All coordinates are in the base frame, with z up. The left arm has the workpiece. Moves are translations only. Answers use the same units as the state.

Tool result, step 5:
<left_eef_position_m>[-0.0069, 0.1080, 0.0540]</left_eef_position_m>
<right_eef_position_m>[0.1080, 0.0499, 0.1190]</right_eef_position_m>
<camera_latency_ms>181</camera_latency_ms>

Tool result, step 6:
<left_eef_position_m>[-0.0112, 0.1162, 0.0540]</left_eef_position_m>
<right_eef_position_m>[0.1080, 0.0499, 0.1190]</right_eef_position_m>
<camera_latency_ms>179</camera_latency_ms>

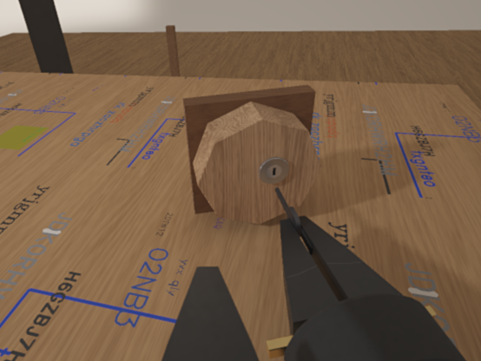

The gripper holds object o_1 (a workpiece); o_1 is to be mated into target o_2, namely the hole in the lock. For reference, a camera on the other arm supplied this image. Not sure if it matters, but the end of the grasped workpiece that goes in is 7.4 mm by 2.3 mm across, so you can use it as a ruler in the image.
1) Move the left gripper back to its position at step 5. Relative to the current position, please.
[0.0043, -0.0082, 0.0000]
